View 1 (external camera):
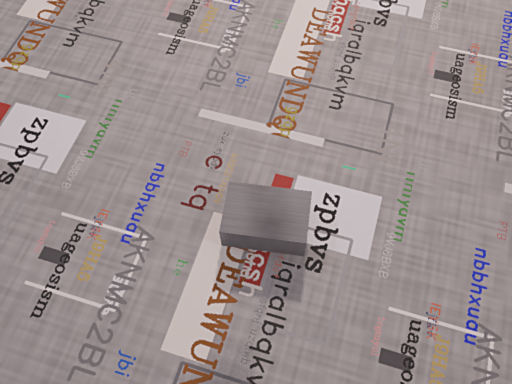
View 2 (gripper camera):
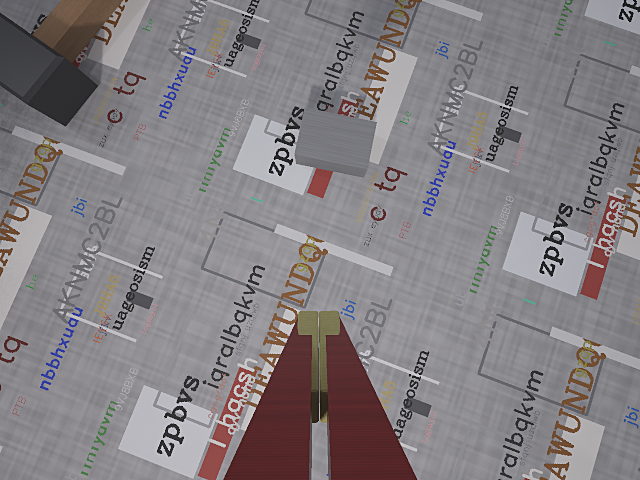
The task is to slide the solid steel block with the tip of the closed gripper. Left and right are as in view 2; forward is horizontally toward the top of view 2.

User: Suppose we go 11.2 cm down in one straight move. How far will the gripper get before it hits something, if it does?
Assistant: All the way
